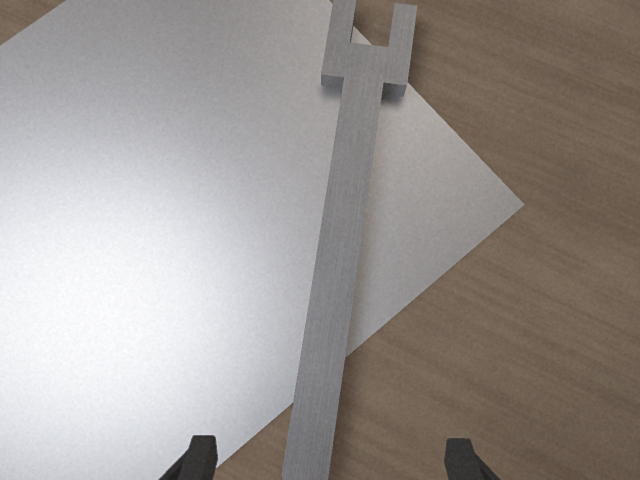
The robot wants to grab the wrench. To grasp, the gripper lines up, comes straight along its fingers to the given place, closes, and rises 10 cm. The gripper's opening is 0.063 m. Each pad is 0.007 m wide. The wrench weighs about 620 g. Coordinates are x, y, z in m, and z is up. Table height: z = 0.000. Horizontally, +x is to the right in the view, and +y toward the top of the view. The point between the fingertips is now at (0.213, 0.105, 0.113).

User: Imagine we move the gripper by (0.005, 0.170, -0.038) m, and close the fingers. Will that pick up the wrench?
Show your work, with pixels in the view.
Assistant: Open fingertips: (266, 1) and (416, 0)
Their height above the table: 0.075 m
Way in: clear.
Between the pads: nothing. They close 0.074 m short of it.
Answer: No.

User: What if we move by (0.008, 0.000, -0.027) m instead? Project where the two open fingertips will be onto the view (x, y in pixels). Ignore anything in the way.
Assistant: (260, 430) and (451, 433)

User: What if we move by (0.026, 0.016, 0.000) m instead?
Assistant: (309, 387) and (533, 390)
